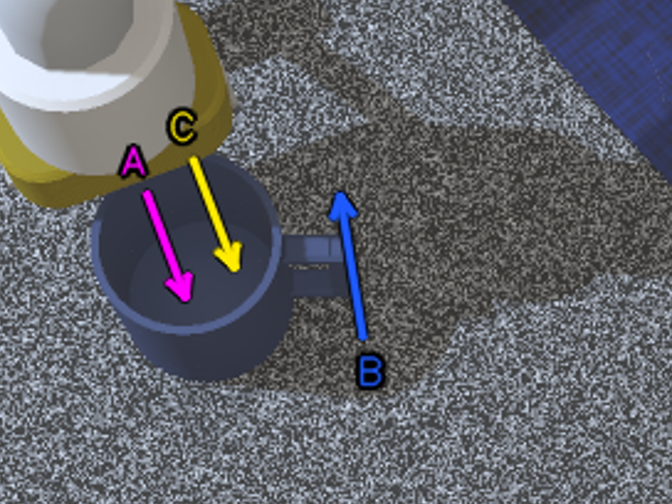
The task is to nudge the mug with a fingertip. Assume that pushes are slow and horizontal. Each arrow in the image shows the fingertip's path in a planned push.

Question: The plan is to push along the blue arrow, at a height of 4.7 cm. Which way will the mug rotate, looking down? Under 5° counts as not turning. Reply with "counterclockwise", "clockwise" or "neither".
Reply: counterclockwise
